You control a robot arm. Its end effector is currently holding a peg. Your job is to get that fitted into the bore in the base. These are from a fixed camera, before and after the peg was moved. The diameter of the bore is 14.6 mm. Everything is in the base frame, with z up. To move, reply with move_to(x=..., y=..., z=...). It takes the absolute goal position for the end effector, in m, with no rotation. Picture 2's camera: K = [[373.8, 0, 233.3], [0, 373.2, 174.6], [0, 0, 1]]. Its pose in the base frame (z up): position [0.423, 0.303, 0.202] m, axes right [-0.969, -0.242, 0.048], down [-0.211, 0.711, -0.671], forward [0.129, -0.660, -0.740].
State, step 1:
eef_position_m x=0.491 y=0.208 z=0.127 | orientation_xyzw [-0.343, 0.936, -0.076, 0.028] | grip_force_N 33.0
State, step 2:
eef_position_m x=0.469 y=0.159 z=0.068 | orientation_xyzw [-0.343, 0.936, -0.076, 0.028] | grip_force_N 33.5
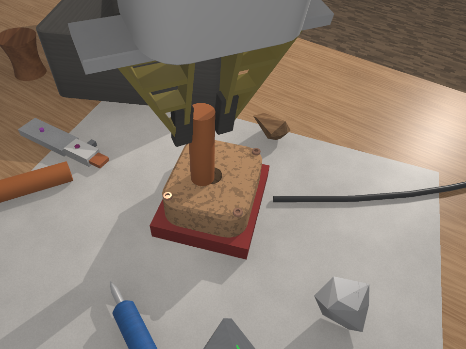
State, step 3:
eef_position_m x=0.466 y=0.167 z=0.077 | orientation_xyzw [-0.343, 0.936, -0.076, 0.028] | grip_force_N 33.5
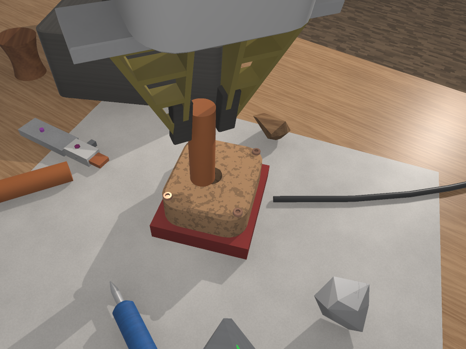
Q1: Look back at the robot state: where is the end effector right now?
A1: x=0.466 y=0.167 z=0.077
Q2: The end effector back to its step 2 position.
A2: move_to(x=0.469, y=0.159, z=0.068)
